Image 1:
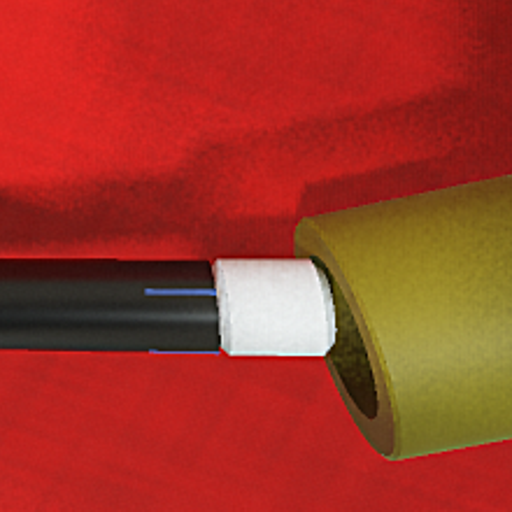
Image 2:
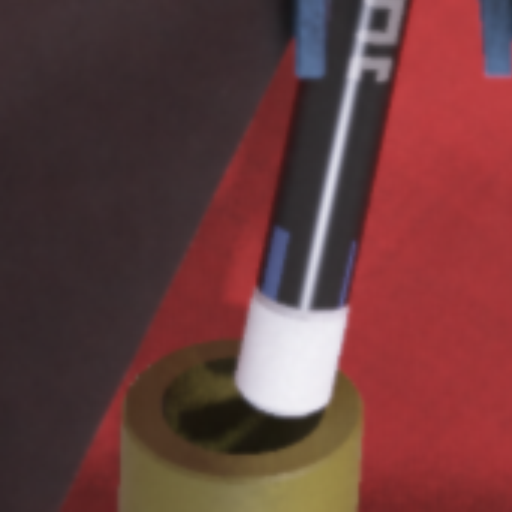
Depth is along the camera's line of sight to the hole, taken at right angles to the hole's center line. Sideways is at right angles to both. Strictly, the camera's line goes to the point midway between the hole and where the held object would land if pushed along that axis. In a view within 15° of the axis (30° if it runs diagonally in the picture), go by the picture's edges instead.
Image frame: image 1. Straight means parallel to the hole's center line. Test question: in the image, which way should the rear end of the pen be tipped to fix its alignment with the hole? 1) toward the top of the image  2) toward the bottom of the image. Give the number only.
2
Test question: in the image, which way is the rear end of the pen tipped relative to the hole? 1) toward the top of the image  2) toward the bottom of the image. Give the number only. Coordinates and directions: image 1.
1
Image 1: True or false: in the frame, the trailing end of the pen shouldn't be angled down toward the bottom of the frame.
False
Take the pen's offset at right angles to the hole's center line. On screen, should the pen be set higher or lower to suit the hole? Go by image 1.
lower
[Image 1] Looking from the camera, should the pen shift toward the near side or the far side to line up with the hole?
Far side
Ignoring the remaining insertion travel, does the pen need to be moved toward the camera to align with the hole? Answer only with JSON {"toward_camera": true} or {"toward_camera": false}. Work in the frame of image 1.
{"toward_camera": false}
